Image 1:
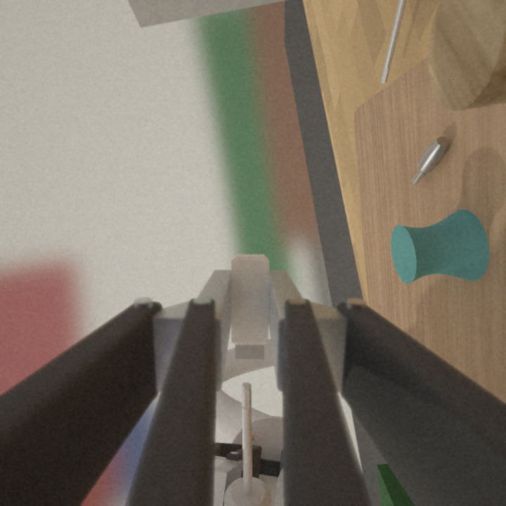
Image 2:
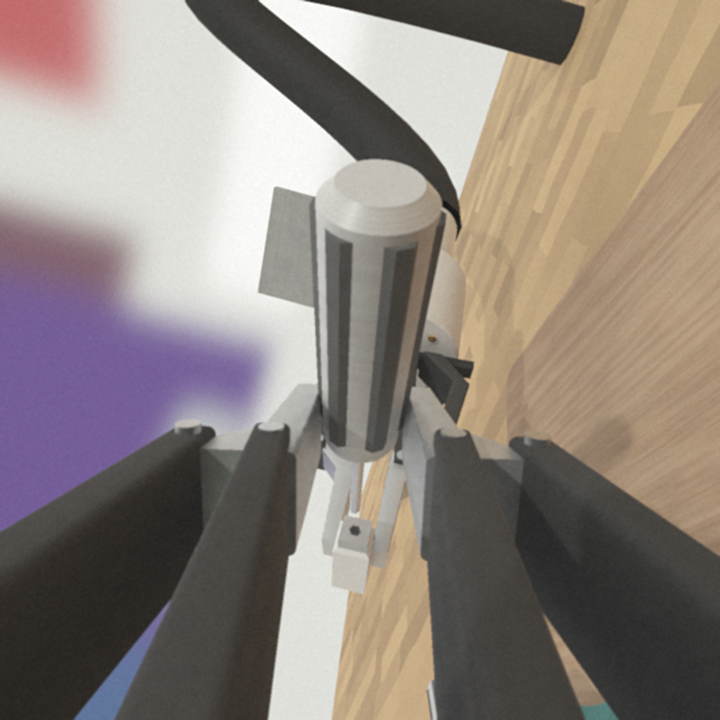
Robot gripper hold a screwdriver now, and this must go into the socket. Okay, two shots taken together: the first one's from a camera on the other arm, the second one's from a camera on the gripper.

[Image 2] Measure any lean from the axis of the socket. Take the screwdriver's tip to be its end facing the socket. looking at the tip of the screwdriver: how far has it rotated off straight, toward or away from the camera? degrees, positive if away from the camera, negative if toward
+8°
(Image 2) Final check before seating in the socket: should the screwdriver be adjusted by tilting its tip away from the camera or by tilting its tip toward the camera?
It should be adjusted by tilting its tip 8° toward the camera.
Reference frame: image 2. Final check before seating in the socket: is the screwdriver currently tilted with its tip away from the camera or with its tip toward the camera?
It is tilted with its tip 8° away from the camera.
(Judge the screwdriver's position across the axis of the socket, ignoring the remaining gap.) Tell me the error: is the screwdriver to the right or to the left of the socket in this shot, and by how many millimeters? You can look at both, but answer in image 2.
To the left, 1 millimeter
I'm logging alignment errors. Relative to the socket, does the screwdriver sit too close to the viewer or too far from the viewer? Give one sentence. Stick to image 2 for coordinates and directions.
It sits too far from the viewer.
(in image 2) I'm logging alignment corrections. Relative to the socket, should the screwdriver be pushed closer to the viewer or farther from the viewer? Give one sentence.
It should be pushed closer to the viewer.
